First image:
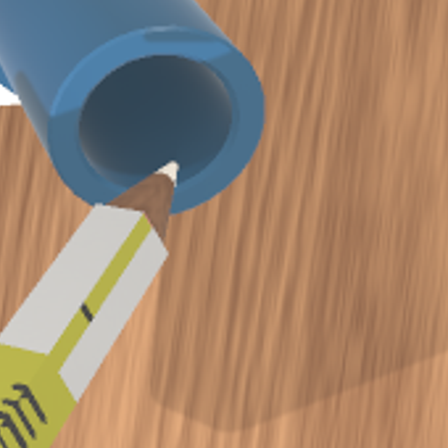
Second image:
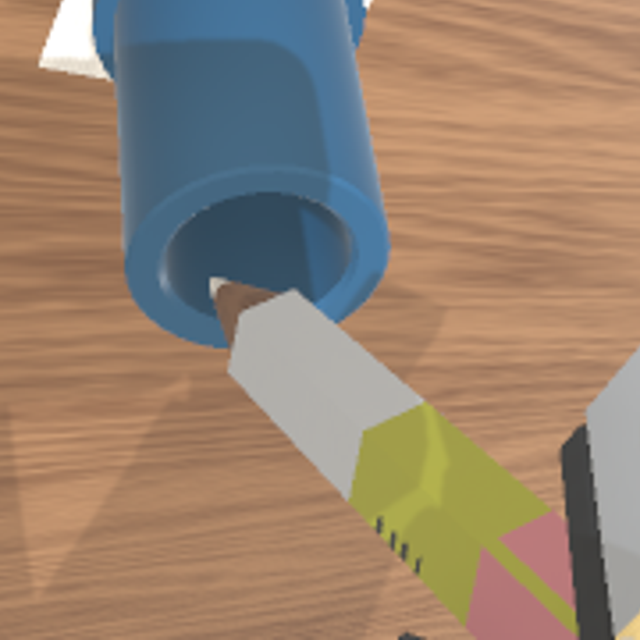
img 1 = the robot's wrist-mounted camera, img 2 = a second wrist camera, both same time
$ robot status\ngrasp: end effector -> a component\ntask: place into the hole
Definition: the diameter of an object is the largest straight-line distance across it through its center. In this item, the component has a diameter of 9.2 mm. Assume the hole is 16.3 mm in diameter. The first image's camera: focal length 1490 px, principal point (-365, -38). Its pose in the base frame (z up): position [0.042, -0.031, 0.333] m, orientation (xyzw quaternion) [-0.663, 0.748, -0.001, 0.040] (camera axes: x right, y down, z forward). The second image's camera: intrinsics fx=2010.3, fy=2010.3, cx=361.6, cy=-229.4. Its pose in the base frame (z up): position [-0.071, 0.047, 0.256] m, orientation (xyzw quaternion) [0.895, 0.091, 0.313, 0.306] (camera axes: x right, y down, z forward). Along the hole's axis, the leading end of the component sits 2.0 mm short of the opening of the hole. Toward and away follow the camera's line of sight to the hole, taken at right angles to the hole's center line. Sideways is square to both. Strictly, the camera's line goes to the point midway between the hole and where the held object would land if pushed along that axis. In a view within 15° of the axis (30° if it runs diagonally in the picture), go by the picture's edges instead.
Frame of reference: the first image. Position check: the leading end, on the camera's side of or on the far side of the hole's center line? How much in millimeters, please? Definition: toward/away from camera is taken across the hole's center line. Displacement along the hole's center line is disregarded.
3.9 mm to the far side

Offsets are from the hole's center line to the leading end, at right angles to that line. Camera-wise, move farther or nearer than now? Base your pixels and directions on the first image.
Nearer

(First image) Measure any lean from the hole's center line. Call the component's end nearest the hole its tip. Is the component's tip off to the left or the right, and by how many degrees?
The right, 27°
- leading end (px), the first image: (173, 166)
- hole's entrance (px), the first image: (157, 126)
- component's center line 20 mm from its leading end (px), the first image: (114, 253)
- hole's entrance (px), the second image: (259, 263)
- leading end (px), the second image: (214, 282)
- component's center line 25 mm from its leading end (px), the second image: (311, 375)
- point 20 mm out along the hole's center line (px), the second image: (282, 457)
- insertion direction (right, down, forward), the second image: [-0.13, -0.56, 0.82]
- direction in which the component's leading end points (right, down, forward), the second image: [-0.36, -0.04, 0.93]
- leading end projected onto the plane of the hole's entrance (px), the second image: (212, 265)
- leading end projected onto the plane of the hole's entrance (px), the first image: (167, 157)

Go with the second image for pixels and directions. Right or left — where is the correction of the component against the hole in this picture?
Right

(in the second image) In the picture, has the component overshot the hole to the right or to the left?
It has overshot to the left.
